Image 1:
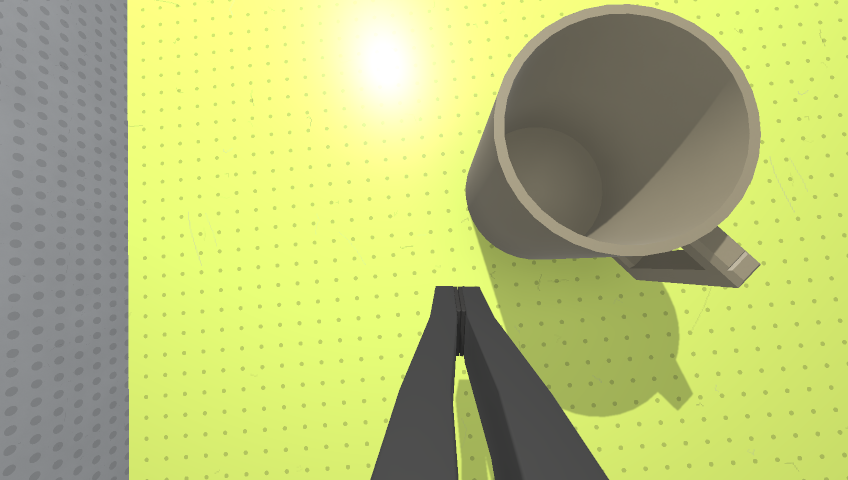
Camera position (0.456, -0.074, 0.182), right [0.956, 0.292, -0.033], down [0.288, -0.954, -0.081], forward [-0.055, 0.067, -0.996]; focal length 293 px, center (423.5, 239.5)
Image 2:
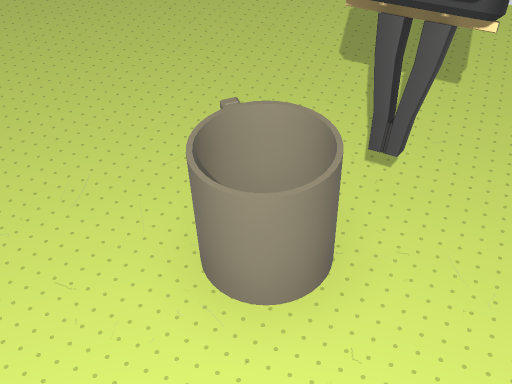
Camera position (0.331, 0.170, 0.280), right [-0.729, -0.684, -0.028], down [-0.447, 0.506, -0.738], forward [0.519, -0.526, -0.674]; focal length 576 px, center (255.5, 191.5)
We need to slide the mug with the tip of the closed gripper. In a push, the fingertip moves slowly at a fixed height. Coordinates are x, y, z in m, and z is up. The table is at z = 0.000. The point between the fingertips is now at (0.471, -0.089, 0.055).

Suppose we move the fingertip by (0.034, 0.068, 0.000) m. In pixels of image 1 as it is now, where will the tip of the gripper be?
(576, 179)

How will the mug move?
It slides along with almost no turn.
